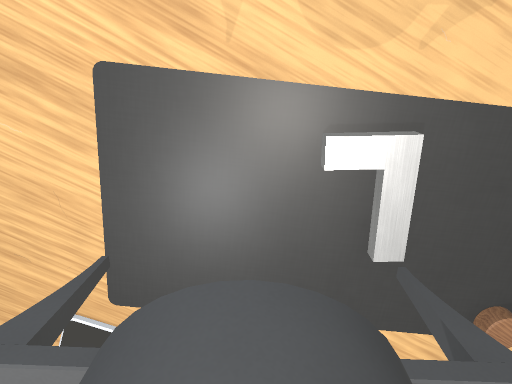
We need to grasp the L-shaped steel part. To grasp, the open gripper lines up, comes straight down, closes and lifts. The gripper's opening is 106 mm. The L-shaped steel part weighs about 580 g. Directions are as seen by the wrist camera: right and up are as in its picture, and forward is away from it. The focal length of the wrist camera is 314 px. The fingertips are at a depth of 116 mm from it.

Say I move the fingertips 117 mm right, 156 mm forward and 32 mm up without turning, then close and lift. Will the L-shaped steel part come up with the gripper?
Yes

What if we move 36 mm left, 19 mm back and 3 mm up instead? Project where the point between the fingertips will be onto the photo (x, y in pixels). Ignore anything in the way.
[135, 269]

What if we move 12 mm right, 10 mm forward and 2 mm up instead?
[283, 255]
